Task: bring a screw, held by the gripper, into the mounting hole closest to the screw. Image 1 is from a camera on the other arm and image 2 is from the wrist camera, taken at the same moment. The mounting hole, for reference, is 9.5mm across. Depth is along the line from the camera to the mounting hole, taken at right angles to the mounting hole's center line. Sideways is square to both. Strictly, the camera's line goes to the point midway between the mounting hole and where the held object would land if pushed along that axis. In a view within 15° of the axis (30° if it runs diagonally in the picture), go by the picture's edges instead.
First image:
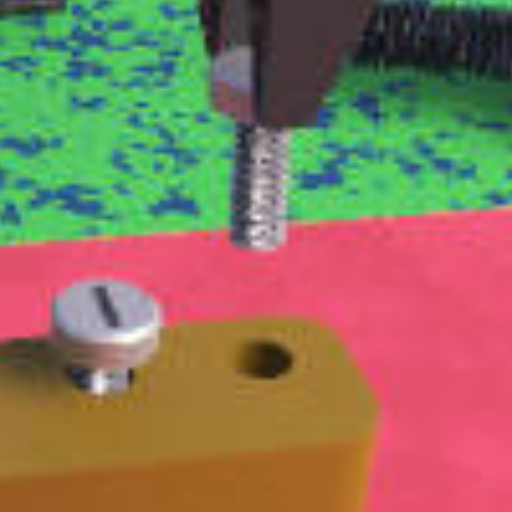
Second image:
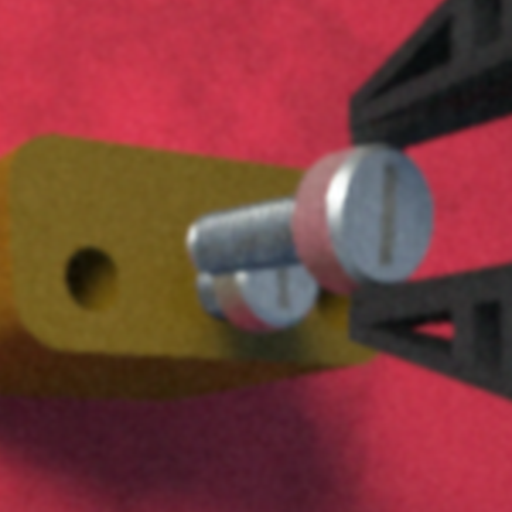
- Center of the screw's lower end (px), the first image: (255, 240)
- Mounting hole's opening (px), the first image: (259, 358)
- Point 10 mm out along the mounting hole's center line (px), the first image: (267, 300)
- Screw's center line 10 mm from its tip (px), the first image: (259, 172)
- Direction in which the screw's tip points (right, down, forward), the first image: [-0.02, 0.87, 0.50]
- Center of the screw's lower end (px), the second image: (211, 245)
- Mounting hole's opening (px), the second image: (93, 279)
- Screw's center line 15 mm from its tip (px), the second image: (307, 229)
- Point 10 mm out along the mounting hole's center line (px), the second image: (140, 261)
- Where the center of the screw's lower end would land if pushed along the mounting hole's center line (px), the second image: (109, 282)
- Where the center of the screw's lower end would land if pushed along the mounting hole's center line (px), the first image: (240, 359)
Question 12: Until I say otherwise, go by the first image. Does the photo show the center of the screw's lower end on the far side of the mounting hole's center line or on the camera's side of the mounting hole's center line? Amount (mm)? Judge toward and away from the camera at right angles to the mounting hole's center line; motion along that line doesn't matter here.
1 mm to the camera's side
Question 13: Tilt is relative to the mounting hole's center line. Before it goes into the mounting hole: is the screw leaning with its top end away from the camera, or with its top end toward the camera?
away
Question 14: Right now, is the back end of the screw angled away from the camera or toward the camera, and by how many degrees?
Away from the camera, 7 degrees
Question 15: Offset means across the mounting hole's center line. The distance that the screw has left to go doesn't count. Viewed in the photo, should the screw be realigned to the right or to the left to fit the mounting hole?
Right
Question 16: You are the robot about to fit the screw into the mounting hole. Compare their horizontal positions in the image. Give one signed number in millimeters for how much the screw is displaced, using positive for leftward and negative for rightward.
+3 mm
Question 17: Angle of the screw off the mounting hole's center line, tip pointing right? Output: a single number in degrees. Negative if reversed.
3
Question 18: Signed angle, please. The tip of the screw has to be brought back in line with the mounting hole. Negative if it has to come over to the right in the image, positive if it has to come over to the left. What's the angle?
3°
